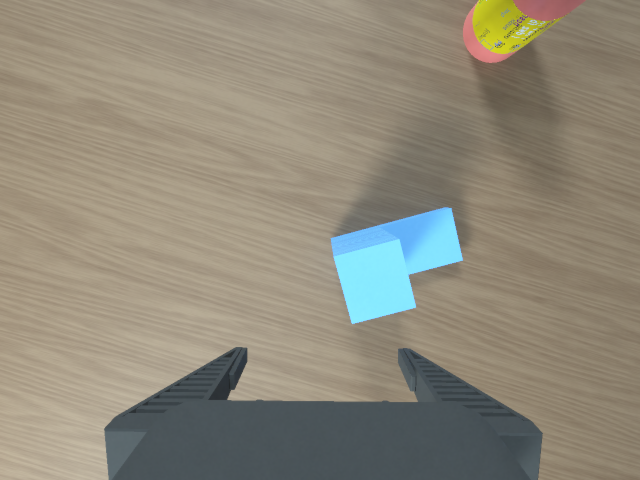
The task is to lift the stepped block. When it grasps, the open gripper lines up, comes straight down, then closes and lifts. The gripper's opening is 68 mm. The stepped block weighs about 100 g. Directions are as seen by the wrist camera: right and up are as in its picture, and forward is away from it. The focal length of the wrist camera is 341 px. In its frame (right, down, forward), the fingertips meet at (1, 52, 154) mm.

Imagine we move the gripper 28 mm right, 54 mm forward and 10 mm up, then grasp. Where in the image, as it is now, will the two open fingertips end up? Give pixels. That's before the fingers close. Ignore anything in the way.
(311, 307) and (423, 308)

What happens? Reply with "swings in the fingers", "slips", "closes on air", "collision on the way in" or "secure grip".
slips
